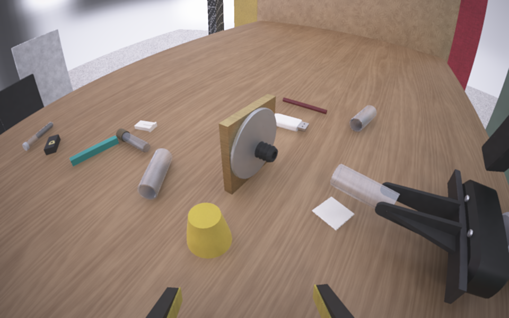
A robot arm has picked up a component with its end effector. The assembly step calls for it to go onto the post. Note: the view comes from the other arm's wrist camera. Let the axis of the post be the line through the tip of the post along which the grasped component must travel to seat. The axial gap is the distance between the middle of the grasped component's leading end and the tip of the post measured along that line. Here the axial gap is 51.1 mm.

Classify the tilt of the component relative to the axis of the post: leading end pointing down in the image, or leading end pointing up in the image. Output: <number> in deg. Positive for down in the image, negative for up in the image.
-4
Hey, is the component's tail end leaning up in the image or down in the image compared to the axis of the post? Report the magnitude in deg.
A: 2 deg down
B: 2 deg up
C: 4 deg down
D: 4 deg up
C
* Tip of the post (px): (274, 155)
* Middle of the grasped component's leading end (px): (336, 174)
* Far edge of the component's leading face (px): (338, 175)
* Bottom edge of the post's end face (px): (271, 162)
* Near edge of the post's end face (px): (271, 154)
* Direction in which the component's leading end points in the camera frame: [-0.74, -0.42, 0.53]
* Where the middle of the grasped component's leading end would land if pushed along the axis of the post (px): (277, 149)
